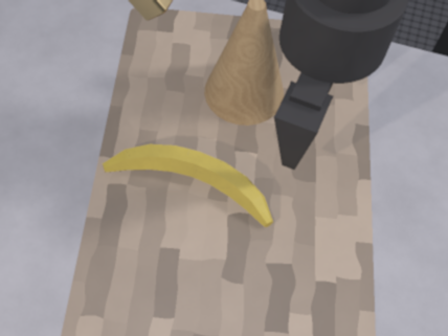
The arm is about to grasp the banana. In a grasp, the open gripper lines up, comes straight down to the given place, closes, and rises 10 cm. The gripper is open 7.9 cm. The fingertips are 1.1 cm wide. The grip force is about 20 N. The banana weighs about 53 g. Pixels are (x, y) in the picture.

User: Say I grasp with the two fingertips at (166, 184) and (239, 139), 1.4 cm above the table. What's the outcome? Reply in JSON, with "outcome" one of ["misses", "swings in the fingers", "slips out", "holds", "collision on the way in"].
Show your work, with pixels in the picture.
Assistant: Way in: clear.
The fingers overlap it by 0.9 cm from their tips.
They meet a corner or a slope.
That's too steep for friction to hold.
Answer: {"outcome": "slips out"}
